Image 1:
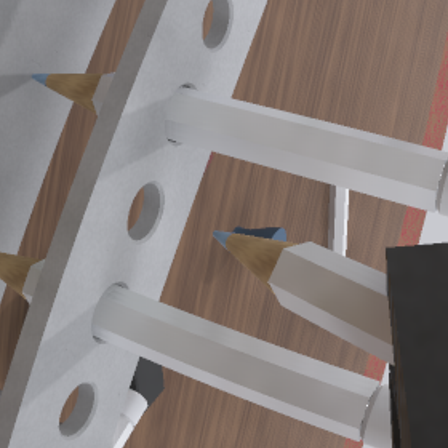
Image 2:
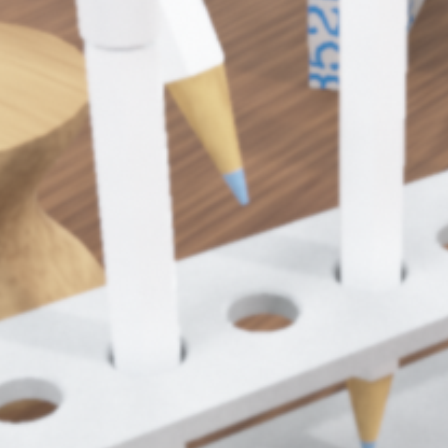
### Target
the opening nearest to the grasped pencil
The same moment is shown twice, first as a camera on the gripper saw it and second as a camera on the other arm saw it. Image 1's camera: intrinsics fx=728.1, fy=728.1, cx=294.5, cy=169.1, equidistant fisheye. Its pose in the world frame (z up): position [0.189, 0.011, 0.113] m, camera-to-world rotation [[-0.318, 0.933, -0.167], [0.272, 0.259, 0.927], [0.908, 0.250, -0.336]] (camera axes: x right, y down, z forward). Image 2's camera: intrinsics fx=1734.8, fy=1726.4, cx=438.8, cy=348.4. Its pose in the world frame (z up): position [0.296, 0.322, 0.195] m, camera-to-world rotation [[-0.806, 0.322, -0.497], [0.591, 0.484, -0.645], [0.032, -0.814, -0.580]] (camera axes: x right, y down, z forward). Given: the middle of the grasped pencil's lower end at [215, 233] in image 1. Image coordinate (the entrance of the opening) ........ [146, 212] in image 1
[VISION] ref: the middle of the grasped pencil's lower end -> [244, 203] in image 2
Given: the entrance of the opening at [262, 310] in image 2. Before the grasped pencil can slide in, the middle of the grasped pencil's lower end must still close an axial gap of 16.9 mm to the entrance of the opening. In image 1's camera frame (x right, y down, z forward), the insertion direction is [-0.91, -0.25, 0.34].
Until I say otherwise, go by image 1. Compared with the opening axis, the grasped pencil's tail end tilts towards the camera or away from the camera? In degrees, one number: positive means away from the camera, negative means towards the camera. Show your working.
If it were straight, the grasped pencil would be seen about 66° from end-on
It's seen about 40° from end-on
Its tail end leans 66 - 40 = 26° towards the camera, so its leading end points away from the camera
=> -26
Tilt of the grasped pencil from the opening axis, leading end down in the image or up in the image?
Up
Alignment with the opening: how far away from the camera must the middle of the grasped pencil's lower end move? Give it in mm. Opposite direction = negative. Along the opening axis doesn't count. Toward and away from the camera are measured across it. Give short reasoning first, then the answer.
Image 1: leading end at [215, 233], opening at [146, 212]
Image 2: leading end at [244, 203], opening at [262, 310]
Let g be the gap along the axis, d the offset away from image 1's camera, and s the offset downward in image 1
s ≈ -0.4 mm
In image 1 it looks 12.3 mm out along the axis: 0.87 g + 0.5 d = 12.3
In image 2 it looks 16.2 mm out along the axis: 0.83 g - 0.47 d - 0.31 s = 16.2
Solving: g = 16.8 mm, d = -4.6 mm
=> 4.6
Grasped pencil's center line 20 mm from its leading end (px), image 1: [290, 270]
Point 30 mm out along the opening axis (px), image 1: [291, 260]
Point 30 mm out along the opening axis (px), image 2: [257, 139]
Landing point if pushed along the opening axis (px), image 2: [248, 296]
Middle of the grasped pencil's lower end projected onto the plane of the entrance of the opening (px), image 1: [135, 206]
